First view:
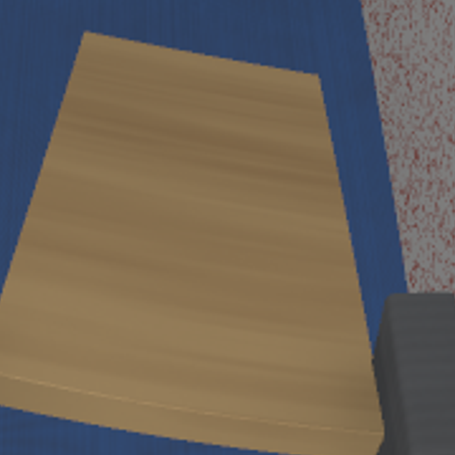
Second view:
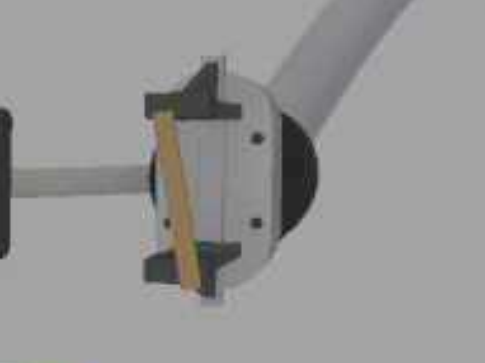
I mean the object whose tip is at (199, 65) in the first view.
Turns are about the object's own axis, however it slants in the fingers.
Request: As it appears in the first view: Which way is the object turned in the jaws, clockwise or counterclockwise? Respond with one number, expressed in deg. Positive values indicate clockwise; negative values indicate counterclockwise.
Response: 10
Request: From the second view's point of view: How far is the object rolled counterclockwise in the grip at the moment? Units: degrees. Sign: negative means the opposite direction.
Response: 10
